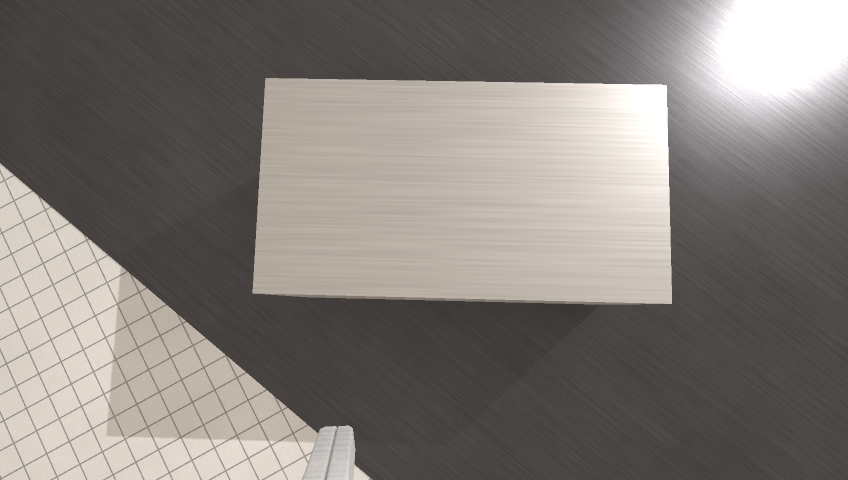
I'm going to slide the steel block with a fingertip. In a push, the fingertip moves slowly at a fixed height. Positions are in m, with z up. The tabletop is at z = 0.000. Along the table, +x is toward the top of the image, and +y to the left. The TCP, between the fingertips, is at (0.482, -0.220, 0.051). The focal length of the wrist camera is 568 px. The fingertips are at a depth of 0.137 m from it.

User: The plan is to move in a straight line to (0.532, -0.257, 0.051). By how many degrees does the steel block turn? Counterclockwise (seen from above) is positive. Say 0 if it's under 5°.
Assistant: 16

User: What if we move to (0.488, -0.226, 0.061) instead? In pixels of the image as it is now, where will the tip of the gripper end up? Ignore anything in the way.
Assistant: (355, 421)

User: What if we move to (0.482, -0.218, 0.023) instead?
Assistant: (347, 414)

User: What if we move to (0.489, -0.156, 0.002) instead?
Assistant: (170, 381)

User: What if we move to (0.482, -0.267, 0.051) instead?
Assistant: (534, 436)

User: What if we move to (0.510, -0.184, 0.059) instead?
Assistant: (181, 319)

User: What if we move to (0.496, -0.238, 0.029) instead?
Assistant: (414, 367)

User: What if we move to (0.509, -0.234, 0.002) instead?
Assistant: (407, 318)

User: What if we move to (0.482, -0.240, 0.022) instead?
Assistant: (421, 413)
